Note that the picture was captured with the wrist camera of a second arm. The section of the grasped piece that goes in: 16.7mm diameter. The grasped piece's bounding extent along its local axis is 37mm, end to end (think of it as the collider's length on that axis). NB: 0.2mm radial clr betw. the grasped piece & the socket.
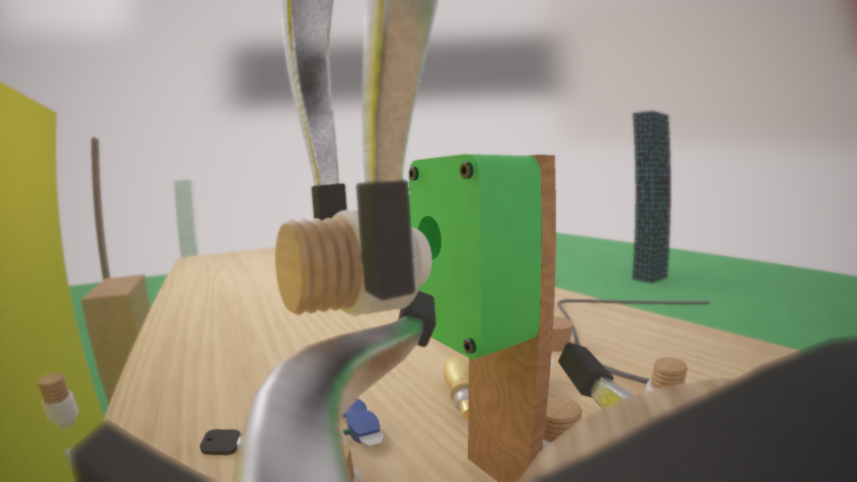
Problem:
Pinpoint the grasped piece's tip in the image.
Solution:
(414, 257)
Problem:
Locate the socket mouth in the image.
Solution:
(429, 237)
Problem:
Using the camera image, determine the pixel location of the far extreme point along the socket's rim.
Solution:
(418, 239)
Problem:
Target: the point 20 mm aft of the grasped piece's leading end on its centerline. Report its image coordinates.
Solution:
(350, 262)
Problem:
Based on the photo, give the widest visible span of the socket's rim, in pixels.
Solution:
44
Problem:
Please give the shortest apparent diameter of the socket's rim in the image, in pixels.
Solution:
23
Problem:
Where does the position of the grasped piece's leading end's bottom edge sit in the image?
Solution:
(417, 285)
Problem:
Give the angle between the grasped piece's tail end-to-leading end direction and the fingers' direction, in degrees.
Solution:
84
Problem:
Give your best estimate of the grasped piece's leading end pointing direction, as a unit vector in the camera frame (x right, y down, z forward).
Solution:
[0.81, -0.04, 0.59]
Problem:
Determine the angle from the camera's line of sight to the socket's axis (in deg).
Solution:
58
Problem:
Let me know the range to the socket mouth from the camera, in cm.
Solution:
15.6 cm
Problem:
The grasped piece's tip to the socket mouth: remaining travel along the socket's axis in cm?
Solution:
2.6 cm
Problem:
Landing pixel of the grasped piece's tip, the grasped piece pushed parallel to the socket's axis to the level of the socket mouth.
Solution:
(486, 246)
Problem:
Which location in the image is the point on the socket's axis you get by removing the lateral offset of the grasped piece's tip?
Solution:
(366, 245)
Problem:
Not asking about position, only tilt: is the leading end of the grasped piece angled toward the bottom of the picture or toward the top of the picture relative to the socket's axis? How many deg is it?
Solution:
3 deg down
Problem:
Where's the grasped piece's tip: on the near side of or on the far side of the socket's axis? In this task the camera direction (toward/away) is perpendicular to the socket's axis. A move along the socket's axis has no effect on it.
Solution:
near side
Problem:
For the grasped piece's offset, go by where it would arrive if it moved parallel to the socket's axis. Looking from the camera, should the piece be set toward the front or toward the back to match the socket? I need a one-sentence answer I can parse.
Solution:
It should be set toward the back.
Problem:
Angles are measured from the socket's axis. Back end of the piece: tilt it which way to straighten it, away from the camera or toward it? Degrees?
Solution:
Away from the camera, 5°
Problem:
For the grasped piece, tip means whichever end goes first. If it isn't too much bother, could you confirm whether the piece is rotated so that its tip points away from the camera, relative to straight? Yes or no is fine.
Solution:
Yes
